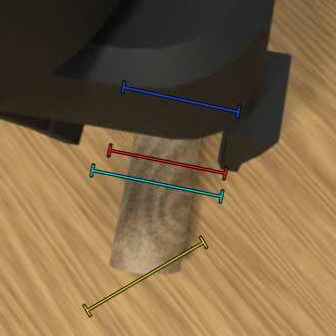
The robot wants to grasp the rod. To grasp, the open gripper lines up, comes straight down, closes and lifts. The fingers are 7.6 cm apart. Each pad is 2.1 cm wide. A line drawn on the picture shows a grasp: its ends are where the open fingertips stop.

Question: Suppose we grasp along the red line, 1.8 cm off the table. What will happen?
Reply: It's held firmly, and lifts cleanly.
